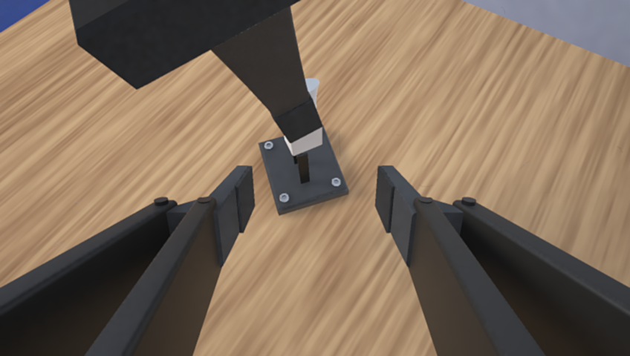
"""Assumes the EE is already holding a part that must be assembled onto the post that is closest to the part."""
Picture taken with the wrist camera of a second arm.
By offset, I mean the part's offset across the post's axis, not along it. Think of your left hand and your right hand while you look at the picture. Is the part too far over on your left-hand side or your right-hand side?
It's too far over on the right-hand side.

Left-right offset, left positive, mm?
-1.4 mm

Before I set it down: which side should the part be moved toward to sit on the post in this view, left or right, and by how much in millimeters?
Left, 1.4 millimeters

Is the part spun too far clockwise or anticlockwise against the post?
anticlockwise

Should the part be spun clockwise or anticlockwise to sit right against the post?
clockwise

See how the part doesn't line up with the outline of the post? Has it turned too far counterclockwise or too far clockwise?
counterclockwise
